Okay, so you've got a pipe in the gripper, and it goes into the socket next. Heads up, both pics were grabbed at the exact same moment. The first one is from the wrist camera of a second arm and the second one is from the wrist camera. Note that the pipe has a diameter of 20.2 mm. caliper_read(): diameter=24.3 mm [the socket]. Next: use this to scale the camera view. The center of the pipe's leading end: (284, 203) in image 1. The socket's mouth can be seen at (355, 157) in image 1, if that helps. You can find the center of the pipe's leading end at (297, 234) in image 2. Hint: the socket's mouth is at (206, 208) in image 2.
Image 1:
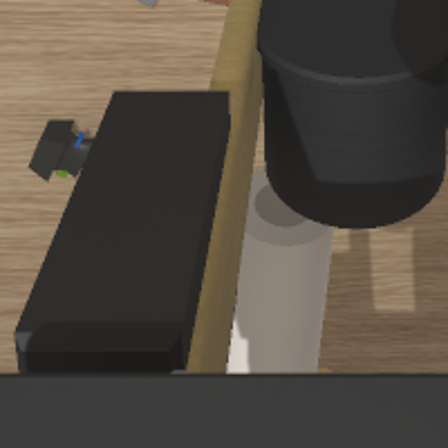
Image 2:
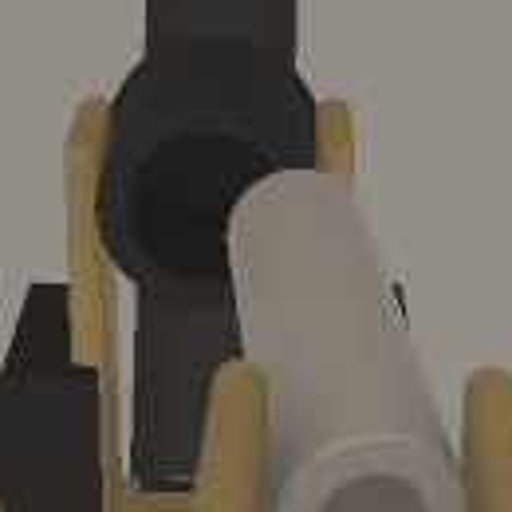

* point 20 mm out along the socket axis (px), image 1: (354, 243)
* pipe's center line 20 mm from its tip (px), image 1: (275, 286)
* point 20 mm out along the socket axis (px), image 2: (200, 267)
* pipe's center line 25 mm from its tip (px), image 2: (320, 320)
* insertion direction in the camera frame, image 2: [-0.03, -0.27, 0.96]
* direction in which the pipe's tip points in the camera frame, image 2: [-0.13, -0.29, 0.95]
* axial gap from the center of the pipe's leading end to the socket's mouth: 11.9 mm
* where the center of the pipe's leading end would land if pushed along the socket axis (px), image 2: (296, 200)
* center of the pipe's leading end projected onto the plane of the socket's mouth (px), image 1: (283, 151)
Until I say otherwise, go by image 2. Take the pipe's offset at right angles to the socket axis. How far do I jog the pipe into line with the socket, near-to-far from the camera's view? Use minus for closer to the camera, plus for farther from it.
+1.7 mm
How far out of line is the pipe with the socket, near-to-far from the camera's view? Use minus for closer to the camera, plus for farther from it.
-1.7 mm
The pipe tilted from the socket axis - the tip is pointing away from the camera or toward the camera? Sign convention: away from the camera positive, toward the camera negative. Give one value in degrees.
-0.8
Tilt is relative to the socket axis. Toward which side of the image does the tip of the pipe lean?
Left
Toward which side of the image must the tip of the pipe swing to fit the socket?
Right
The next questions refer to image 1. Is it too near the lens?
No
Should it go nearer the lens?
Yes
